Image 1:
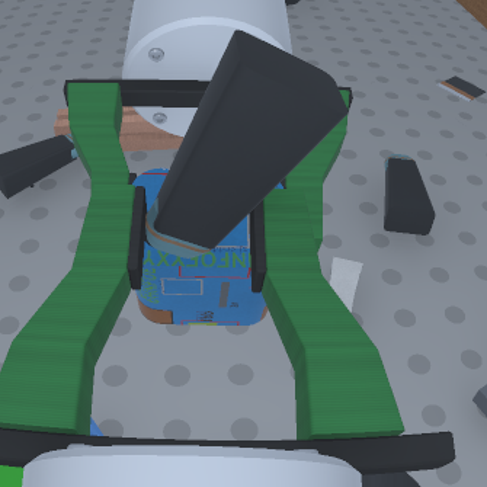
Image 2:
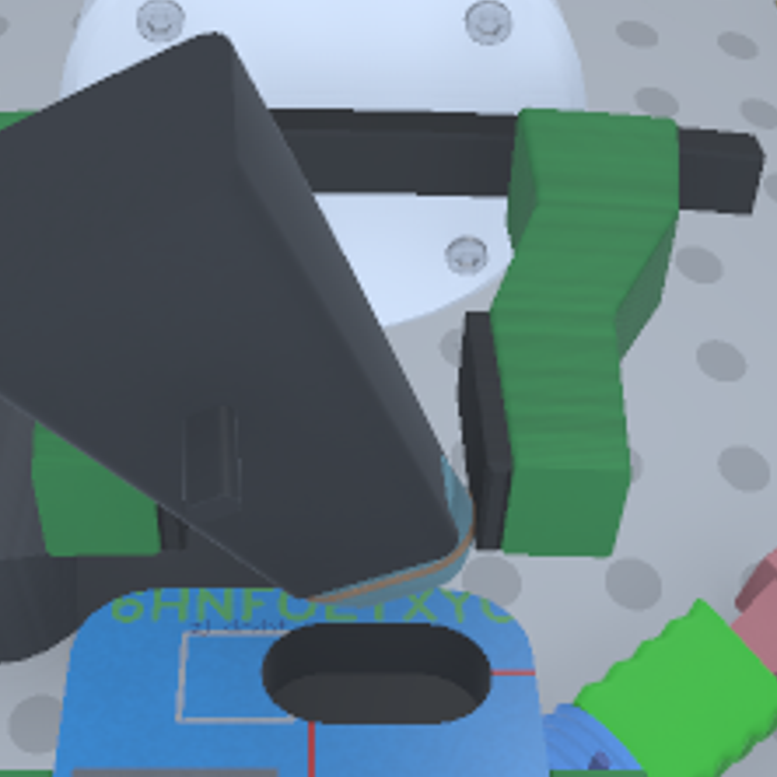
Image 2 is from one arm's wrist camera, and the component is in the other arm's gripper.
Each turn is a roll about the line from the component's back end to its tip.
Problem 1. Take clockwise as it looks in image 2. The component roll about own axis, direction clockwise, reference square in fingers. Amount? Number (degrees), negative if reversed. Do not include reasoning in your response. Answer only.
-4

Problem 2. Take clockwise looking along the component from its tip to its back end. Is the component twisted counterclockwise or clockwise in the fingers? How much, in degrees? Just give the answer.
clockwise, 4°
